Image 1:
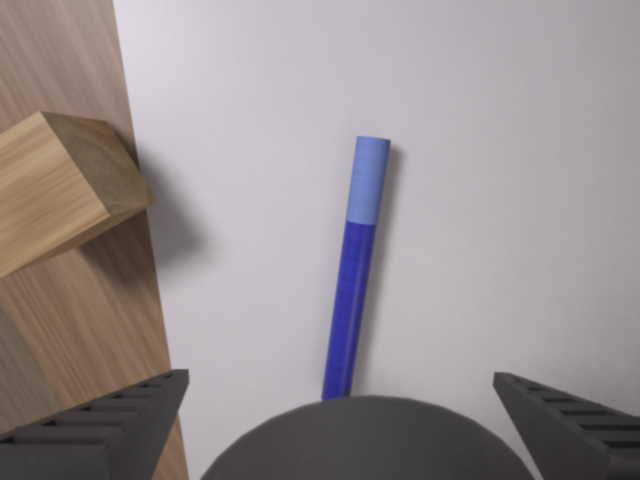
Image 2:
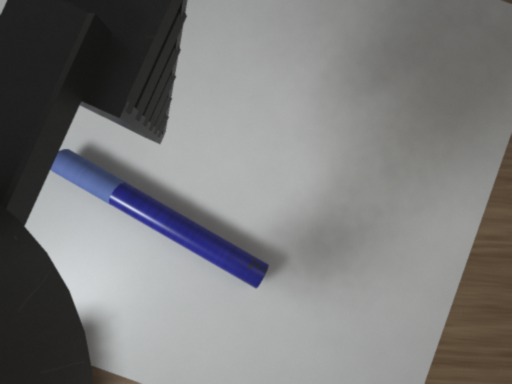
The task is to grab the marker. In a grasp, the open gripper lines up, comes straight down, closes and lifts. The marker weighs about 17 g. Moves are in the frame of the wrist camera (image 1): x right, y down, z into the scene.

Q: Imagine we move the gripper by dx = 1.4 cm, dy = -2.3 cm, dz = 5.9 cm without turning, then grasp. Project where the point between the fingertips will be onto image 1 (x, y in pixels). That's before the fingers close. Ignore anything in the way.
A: (365, 284)

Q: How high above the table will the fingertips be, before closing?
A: 2.2 cm

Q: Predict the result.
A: The fingers miss it, and close on air.

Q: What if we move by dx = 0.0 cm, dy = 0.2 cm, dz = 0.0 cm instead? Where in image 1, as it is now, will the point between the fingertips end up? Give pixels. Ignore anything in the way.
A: (342, 381)

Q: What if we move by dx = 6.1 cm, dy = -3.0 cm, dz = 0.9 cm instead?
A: (516, 282)

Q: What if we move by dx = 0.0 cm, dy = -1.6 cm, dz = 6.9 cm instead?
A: (334, 295)

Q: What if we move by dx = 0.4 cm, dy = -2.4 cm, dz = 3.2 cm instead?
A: (346, 290)

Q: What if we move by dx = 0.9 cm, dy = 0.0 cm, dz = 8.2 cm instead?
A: (350, 322)

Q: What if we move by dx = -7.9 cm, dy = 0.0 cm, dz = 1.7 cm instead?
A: (123, 360)

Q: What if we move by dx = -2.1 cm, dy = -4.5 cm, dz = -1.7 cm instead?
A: (270, 238)
